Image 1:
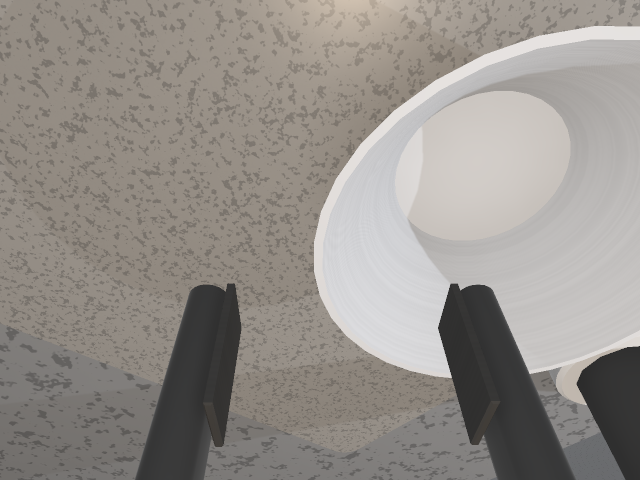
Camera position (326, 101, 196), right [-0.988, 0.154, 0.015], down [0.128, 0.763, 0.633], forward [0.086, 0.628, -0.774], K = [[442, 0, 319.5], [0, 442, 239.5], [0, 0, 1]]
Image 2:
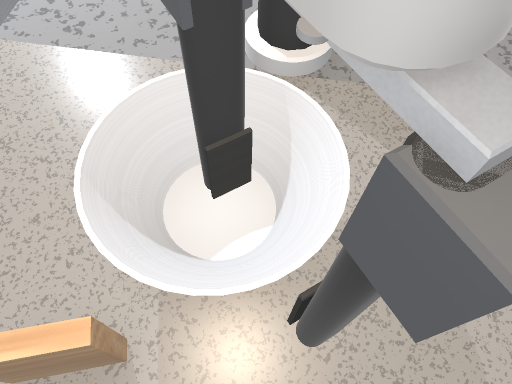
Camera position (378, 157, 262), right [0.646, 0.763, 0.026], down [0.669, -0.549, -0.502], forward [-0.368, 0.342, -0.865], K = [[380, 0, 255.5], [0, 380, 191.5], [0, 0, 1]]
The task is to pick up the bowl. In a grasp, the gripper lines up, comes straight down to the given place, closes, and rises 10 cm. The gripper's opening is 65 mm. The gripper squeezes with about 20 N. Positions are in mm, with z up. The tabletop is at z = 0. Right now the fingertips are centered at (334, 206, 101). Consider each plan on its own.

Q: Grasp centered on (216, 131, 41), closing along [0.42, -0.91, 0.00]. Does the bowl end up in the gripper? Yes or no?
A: No

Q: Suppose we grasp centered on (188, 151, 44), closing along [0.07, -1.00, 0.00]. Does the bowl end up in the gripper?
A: No.
